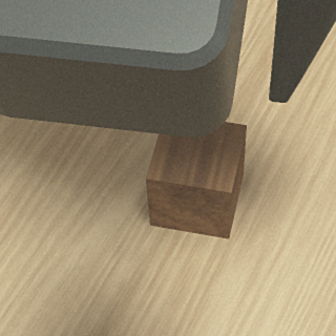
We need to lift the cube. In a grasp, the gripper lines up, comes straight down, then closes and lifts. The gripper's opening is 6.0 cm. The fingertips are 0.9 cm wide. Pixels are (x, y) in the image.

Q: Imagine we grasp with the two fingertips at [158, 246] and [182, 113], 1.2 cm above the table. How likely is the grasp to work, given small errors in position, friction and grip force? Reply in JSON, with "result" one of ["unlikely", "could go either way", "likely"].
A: {"result": "likely"}
